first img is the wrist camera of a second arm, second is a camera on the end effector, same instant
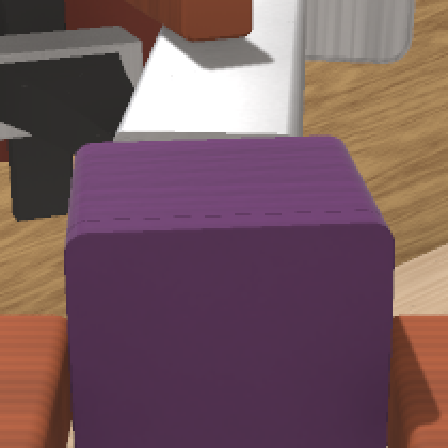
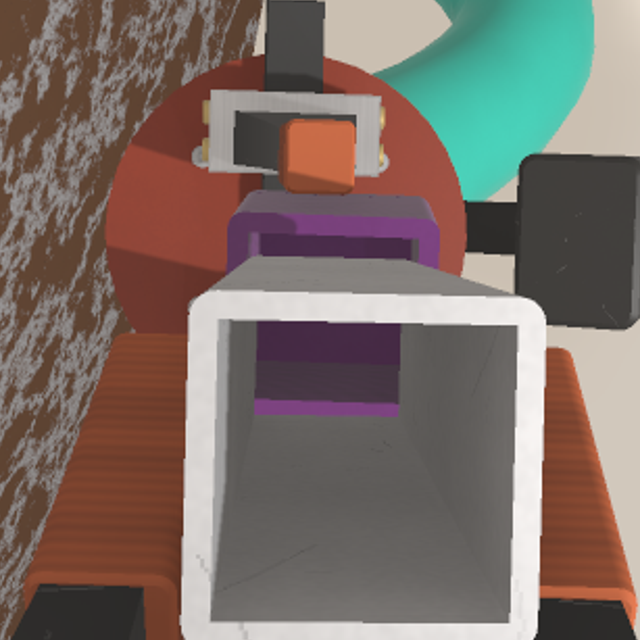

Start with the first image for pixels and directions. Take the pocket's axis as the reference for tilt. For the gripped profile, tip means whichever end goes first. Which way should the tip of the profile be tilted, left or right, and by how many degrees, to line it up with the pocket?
Right, 9 degrees
